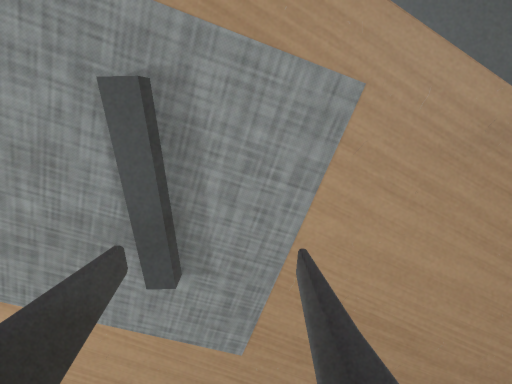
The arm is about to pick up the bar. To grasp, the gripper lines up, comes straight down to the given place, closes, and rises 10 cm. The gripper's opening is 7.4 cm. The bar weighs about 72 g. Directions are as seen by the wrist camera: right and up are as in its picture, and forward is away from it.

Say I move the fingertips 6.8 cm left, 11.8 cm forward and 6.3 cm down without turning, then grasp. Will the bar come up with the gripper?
No.

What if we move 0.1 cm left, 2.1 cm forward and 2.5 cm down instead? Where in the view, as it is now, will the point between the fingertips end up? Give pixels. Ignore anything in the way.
(218, 296)

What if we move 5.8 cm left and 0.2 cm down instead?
(78, 265)

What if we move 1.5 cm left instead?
(176, 259)

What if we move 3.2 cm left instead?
(139, 259)
